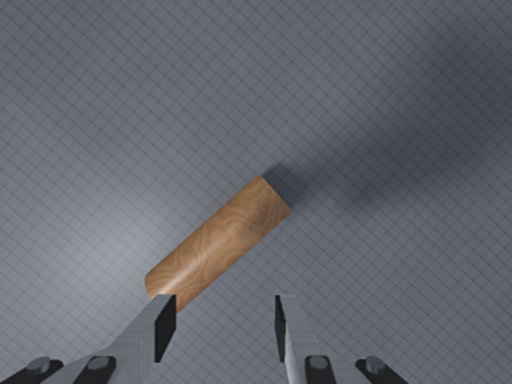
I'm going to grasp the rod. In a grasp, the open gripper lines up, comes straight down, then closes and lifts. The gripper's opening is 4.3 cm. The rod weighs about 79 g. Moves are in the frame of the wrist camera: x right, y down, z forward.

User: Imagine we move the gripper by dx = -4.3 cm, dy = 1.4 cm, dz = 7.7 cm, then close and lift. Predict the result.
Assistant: A finger hits the rod on the way in.

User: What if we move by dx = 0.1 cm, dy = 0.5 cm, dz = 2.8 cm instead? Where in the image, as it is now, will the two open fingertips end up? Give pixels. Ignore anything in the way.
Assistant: [194, 295] and [272, 296]

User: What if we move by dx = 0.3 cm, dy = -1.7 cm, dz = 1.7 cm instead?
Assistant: [192, 260] and [277, 261]

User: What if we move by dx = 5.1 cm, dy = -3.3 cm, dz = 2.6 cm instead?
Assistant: [285, 228] and [364, 228]

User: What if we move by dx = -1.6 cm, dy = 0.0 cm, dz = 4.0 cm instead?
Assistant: [172, 279] and [243, 279]

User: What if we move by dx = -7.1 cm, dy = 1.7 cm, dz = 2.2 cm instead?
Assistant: [54, 324] and [137, 324]

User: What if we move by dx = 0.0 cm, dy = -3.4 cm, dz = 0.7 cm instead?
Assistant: [181, 230] and [273, 231]

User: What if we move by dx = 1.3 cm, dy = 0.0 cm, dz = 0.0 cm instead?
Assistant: [205, 311] and [303, 311]

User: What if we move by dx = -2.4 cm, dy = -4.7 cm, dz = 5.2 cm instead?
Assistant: [165, 200] and [231, 201]
